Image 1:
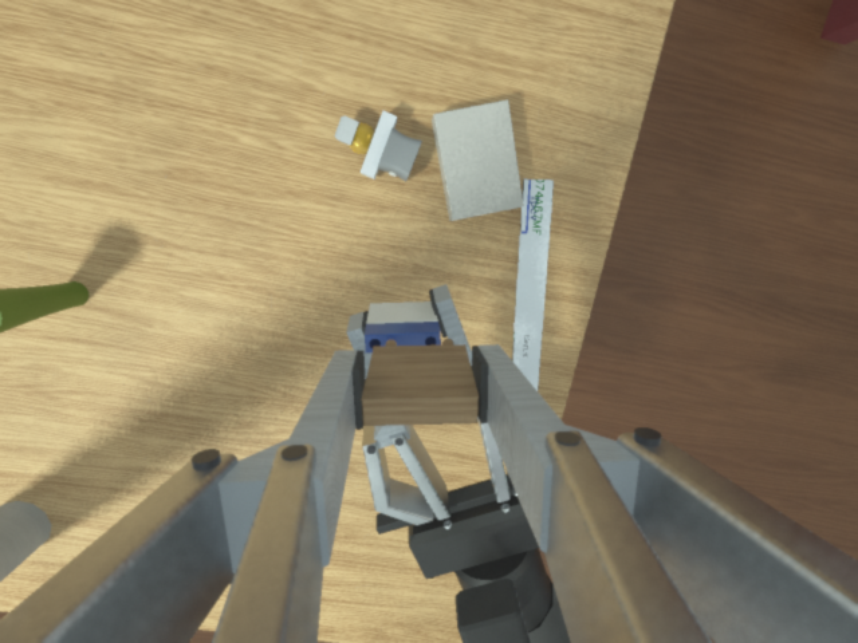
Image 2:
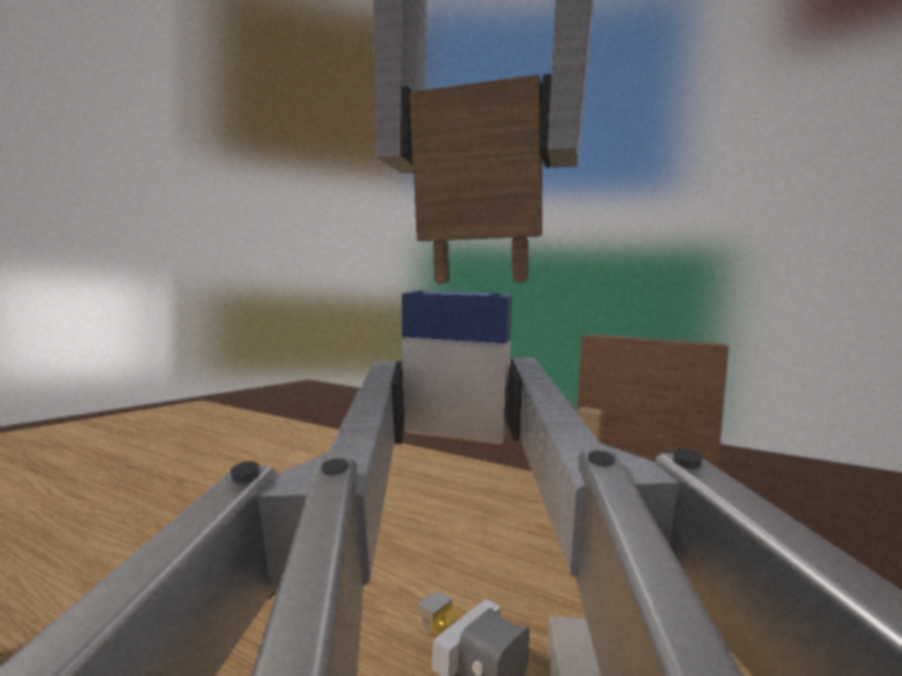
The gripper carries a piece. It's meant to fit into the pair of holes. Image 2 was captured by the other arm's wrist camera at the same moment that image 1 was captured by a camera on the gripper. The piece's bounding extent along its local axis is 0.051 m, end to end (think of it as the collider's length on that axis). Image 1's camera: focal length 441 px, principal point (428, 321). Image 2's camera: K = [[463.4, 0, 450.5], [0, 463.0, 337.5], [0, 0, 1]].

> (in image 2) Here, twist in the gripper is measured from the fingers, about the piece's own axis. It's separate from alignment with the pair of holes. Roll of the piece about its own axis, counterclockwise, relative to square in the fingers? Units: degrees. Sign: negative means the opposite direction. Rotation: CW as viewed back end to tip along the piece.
0
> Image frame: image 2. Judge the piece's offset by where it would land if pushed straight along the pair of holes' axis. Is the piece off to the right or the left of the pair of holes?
It's off to the right.
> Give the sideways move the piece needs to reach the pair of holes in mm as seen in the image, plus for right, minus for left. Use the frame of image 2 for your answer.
-7 mm
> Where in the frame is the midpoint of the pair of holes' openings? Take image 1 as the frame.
(403, 343)
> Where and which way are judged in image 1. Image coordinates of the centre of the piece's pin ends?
(419, 343)
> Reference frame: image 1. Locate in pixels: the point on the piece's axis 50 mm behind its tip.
(420, 410)
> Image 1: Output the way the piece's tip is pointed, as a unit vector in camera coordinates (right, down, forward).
[-0.02, -0.35, 0.94]
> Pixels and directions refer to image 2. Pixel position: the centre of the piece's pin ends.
(480, 282)
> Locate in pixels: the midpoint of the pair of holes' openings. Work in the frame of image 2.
(456, 293)
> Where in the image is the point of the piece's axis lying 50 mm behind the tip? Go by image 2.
(475, 91)
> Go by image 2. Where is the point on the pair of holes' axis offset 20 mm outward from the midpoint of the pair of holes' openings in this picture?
(457, 221)
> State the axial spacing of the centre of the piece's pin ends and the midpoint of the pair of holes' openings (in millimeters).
3 mm
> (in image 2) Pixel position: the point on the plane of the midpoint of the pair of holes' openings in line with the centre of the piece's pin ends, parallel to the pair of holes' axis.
(480, 293)
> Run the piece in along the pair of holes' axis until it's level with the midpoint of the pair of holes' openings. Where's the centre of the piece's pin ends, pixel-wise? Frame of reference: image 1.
(419, 340)
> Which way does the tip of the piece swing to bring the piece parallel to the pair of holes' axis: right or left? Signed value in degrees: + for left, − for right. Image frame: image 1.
+3
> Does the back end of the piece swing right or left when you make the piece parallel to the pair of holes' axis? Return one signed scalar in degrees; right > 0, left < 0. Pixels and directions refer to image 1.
+3
